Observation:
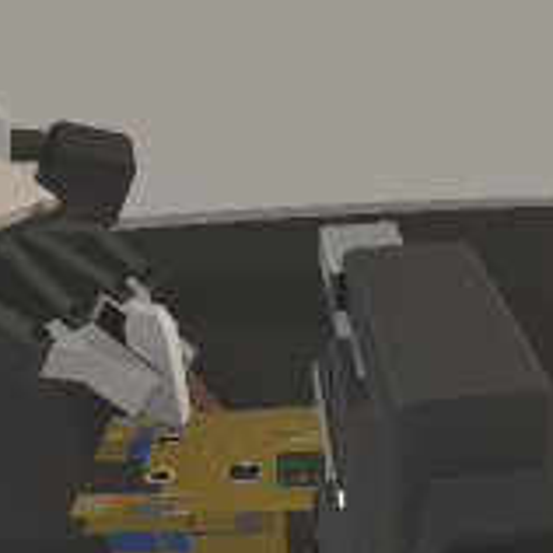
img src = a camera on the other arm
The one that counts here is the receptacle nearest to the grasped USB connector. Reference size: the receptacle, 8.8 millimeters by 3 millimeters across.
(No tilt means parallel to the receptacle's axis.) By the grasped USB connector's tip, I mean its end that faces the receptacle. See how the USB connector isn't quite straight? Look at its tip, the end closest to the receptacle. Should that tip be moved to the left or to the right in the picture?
Left
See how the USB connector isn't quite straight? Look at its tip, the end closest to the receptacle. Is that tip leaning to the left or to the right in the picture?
Right
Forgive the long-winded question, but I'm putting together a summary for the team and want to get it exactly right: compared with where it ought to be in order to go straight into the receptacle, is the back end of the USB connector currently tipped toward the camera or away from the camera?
Toward
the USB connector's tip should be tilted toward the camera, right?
yes
